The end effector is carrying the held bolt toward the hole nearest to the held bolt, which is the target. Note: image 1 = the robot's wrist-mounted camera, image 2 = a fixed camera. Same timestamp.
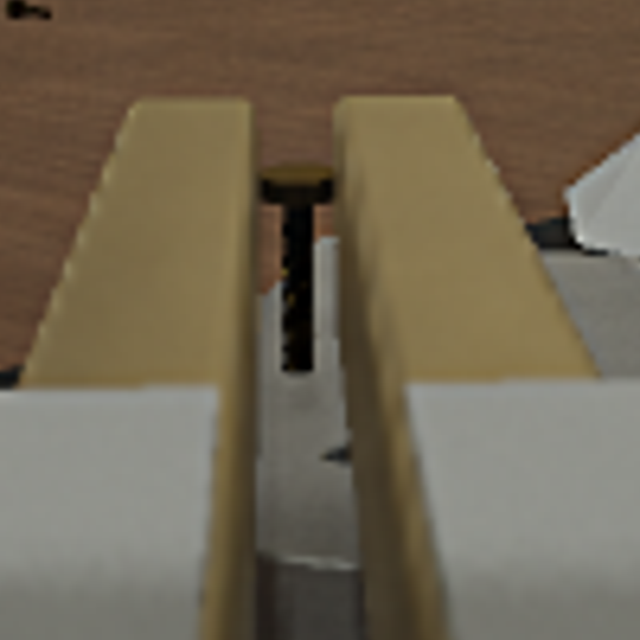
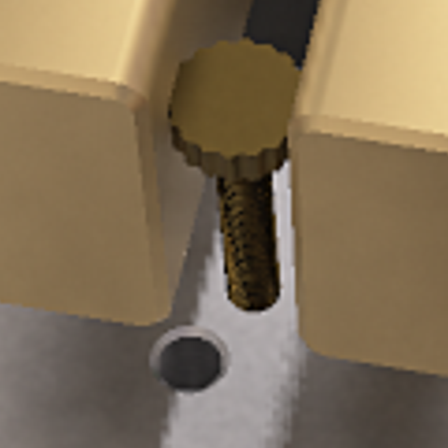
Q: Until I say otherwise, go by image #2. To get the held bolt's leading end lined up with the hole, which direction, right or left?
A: Left
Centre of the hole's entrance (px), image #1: (343, 452)
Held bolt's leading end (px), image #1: (298, 370)
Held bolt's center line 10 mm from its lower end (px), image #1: (298, 263)
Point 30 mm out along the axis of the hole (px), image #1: (340, 131)
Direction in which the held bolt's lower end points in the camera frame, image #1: [0.00, 0.98, 0.20]
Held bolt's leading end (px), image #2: (254, 291)
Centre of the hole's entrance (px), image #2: (189, 359)
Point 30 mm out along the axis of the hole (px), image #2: (158, 47)
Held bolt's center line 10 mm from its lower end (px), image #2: (245, 189)
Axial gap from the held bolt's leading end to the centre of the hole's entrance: 8.1 mm
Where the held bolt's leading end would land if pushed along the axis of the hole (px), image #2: (259, 366)
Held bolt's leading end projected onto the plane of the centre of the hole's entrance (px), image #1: (299, 454)

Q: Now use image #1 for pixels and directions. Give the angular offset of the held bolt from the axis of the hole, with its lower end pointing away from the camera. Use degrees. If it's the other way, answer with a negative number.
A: -0.1
